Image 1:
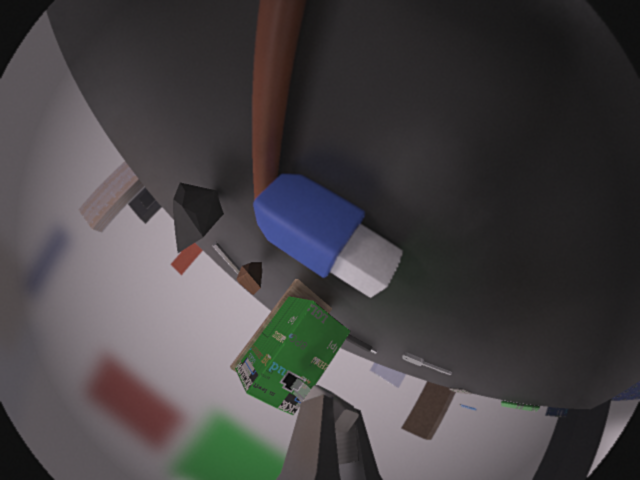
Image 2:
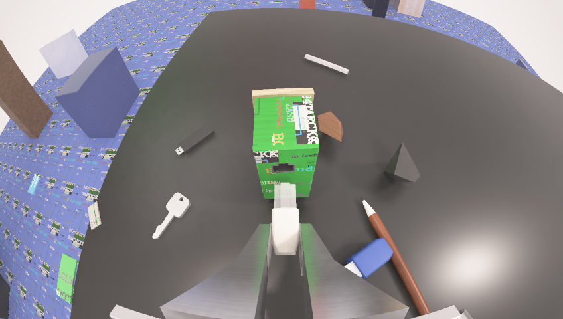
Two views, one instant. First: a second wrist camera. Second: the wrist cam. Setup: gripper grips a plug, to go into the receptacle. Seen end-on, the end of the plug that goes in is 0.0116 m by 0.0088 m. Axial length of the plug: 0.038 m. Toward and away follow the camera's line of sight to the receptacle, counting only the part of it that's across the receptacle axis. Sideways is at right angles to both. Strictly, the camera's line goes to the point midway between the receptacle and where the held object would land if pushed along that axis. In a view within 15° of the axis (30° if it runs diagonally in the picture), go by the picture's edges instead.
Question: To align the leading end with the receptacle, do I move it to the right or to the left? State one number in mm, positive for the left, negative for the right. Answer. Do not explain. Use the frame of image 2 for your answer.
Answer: 1
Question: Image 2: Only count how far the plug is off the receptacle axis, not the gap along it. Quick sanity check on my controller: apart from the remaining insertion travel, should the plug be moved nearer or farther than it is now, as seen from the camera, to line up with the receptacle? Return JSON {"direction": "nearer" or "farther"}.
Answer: {"direction": "nearer"}
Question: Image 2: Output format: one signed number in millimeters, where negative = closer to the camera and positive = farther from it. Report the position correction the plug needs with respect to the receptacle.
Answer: -1
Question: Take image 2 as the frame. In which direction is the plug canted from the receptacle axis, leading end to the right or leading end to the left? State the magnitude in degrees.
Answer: Right, 2°
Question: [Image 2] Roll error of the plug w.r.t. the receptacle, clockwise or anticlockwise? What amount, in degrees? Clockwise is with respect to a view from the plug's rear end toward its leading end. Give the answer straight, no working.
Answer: 0°
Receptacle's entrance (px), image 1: (293,381)
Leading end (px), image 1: (301,386)
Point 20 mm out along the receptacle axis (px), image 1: (309,396)
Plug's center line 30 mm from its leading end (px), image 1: (334,413)
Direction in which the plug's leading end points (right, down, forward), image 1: [-0.53, 0.13, 0.84]
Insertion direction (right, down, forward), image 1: [-0.50, 0.16, 0.85]
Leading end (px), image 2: (285,186)
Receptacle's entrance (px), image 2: (283,168)
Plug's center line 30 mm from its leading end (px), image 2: (285,239)
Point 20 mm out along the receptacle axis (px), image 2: (284,200)
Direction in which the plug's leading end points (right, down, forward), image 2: [0.01, -0.85, 0.53]
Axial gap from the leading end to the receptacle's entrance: 11 mm
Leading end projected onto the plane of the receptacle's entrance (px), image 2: (284,169)
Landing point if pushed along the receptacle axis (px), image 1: (293,379)
